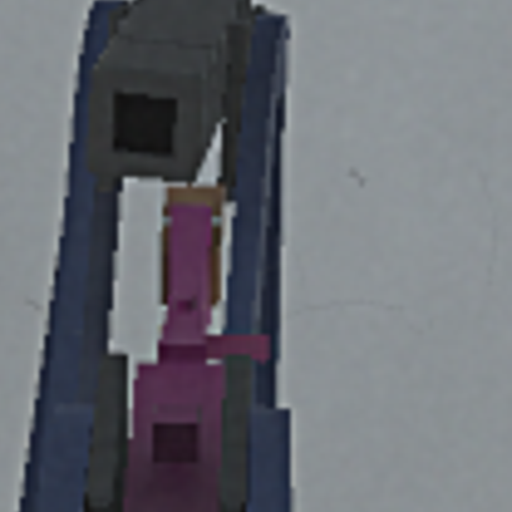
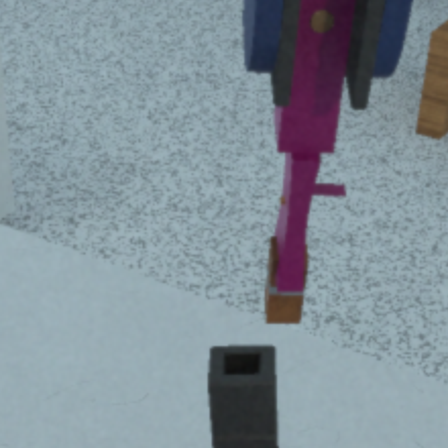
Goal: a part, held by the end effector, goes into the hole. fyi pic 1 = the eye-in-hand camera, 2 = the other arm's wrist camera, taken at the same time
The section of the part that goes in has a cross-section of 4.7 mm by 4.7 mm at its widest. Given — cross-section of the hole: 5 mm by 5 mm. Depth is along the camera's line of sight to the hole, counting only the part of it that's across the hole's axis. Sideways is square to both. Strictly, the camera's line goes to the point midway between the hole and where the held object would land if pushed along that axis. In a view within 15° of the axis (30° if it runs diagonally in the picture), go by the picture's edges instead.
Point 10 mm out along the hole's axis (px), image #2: (239, 305)
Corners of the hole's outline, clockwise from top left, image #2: (225, 353), (259, 352), (259, 372), (224, 373)
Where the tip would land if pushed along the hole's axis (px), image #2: (283, 376)
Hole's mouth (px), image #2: (242, 363)
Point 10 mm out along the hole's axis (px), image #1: (126, 158)

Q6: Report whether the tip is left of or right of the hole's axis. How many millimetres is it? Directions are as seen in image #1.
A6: Right, 6.8 mm
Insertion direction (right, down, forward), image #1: [0.12, -0.24, 0.96]
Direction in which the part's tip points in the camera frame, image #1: [0.02, -0.42, 0.91]

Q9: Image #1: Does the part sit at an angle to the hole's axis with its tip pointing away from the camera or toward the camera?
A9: Toward

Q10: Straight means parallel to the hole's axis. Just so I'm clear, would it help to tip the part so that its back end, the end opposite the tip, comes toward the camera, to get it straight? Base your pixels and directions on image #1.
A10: Yes
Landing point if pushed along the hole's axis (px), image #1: (209, 171)
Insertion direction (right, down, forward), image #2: [0.02, 0.81, 0.59]

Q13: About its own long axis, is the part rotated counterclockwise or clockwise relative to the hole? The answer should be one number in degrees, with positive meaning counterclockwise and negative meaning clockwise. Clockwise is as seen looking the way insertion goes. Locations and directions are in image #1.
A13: 3.4
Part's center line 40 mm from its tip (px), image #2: (313, 52)
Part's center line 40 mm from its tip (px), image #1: (176, 492)
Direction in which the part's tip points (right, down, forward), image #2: [-0.09, 0.69, 0.72]
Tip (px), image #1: (194, 209)
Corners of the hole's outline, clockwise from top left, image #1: (116, 94), (174, 100), (170, 156), (113, 150)
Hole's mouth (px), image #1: (143, 125)
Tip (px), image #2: (281, 312)

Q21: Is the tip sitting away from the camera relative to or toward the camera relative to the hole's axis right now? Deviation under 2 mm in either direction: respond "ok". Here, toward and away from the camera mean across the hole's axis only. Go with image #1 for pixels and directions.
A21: ok

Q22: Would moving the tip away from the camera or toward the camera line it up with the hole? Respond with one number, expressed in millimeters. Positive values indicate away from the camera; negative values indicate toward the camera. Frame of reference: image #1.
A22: -1.2

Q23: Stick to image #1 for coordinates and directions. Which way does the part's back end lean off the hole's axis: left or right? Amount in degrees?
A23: Right, 9.3 degrees

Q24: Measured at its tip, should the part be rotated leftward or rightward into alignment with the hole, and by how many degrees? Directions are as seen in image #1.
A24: Rightward, 9.3°
